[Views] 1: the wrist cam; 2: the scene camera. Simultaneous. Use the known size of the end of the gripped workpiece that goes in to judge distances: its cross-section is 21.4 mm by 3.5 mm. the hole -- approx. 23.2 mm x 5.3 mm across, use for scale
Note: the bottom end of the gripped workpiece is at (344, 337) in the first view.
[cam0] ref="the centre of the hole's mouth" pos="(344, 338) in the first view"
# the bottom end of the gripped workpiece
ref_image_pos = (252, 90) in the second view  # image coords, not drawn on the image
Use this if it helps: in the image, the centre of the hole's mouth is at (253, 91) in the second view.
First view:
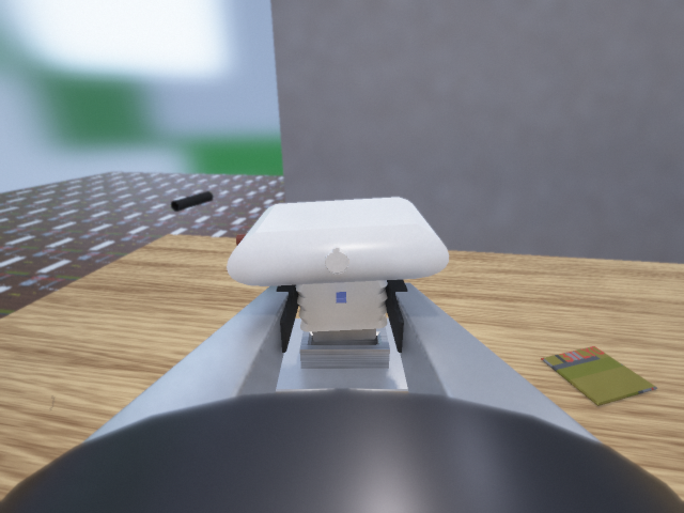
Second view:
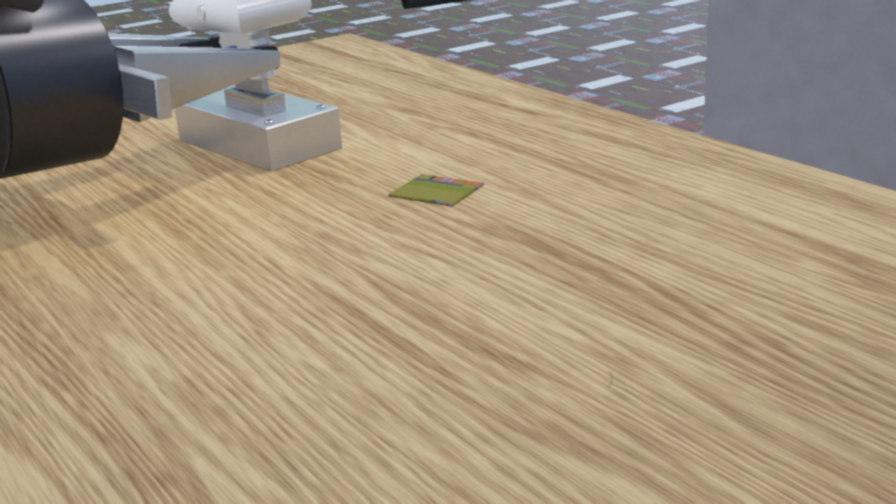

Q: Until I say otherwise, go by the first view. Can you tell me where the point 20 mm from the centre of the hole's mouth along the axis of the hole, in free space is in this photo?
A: (344, 287)
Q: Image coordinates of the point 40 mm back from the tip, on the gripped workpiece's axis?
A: (337, 226)
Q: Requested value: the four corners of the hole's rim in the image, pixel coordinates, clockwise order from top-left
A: (311, 333), (377, 333), (379, 343), (310, 343)
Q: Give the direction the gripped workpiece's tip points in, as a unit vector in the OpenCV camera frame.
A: [0.06, 0.91, 0.41]
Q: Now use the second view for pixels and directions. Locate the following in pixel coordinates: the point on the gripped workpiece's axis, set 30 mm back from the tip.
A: (241, 22)
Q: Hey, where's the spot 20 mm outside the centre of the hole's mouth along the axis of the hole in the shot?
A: (248, 47)
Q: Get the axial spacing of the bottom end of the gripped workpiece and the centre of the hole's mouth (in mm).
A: 0.7 mm
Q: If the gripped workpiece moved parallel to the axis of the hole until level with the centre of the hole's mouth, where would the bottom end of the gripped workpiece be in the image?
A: (252, 91)
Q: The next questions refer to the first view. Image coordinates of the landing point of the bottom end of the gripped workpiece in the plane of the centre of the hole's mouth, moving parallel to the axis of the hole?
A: (344, 339)
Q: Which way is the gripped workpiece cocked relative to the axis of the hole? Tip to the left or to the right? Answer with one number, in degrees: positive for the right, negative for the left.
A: +3
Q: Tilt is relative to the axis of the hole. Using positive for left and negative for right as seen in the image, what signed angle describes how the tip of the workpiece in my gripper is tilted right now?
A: -3°
